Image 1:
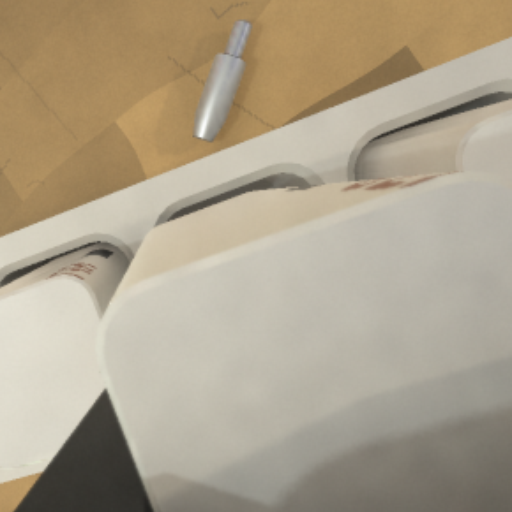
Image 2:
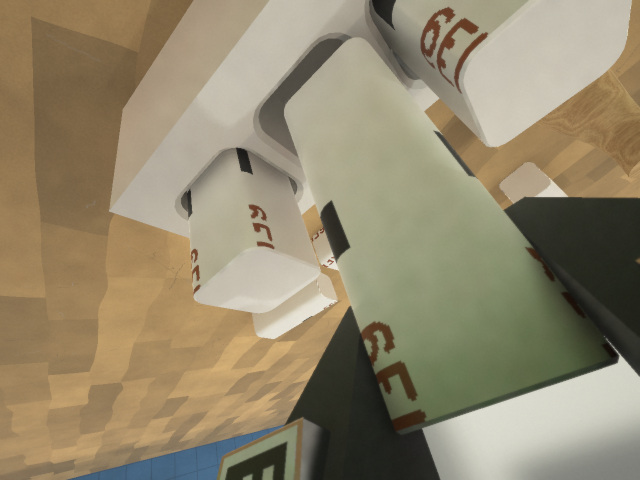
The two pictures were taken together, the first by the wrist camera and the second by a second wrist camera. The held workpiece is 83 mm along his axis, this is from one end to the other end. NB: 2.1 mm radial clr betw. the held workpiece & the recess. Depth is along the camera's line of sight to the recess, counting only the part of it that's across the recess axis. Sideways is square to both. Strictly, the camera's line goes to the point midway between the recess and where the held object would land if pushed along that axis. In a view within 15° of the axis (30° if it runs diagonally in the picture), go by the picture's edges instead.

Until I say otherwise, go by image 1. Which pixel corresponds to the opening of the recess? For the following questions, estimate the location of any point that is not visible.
(252, 266)

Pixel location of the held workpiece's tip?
(224, 274)

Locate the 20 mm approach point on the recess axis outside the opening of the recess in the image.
(265, 280)

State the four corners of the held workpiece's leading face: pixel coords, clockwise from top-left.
(139, 235), (269, 187), (310, 314), (182, 355)

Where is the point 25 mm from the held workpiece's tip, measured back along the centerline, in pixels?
(239, 294)

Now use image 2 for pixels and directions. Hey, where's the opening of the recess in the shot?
(327, 117)

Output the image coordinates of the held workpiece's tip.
(345, 107)

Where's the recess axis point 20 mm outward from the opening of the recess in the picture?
(348, 156)

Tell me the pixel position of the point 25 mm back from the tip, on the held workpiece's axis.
(374, 159)

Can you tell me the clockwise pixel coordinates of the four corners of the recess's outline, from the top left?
(336, 27), (396, 110), (321, 177), (249, 124)

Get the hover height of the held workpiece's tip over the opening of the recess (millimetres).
1.9

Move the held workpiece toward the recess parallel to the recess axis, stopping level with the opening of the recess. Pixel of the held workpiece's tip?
(343, 103)

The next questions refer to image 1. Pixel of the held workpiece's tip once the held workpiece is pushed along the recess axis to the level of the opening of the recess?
(223, 273)

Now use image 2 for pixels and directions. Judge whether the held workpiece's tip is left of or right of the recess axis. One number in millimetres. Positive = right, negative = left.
6.2

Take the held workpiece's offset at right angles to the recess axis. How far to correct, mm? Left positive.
6.2 mm

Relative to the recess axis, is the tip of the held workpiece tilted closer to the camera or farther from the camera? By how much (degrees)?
0°

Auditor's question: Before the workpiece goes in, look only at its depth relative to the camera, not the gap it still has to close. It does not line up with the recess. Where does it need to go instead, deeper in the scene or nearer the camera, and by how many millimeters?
Deeper in the scene, 0.6 mm

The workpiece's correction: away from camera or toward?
Away from the camera.

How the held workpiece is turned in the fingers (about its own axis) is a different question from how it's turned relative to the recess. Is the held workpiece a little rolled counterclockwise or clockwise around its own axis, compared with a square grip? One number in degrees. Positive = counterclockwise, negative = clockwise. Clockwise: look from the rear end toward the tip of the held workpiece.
0

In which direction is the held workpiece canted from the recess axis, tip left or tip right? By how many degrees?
2° right

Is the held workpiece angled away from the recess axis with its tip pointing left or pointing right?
Right

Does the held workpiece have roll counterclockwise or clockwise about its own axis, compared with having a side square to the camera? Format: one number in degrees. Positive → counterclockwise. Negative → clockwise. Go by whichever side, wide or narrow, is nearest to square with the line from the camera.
11

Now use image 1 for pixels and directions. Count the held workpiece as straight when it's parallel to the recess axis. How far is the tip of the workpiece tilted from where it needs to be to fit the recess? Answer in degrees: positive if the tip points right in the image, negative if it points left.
-2°
